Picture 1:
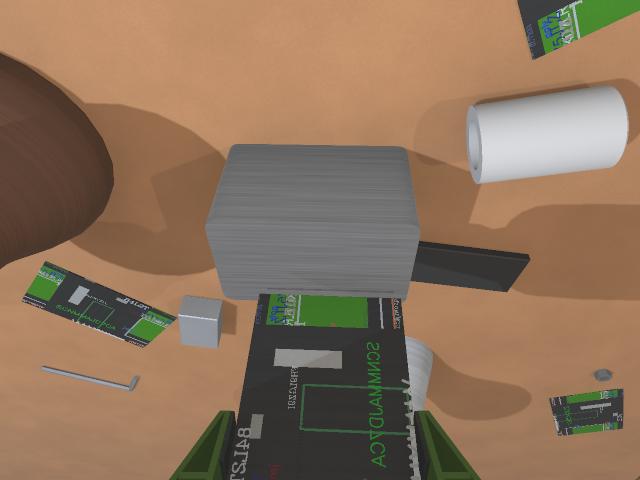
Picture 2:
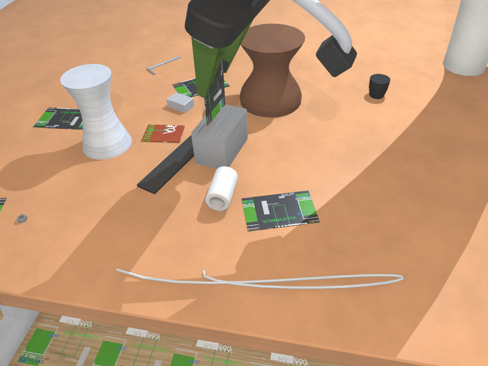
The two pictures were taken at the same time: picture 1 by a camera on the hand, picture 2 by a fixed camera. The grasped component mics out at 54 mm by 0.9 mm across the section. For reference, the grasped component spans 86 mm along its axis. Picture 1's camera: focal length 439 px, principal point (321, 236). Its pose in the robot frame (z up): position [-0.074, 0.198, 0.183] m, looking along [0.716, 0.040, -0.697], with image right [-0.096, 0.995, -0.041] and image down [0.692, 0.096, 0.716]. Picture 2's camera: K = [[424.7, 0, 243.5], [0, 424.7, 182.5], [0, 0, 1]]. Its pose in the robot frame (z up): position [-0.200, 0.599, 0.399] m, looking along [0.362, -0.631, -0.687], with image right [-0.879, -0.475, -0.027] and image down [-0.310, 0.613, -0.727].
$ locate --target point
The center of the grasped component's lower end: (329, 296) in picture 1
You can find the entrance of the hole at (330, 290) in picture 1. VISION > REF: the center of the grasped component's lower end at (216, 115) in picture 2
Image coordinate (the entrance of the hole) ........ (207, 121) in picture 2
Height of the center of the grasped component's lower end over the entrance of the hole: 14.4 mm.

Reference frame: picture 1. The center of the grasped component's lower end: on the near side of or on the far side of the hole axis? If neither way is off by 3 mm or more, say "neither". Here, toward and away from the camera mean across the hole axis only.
Near side
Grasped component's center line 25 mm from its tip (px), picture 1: (327, 355)
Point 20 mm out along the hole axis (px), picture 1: (328, 330)
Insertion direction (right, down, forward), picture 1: [0.04, -0.72, 0.70]
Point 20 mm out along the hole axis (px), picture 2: (205, 109)
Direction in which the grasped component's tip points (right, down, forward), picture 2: [0.02, 0.73, 0.69]
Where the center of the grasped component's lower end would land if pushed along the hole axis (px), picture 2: (217, 124)
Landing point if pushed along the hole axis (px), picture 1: (330, 267)
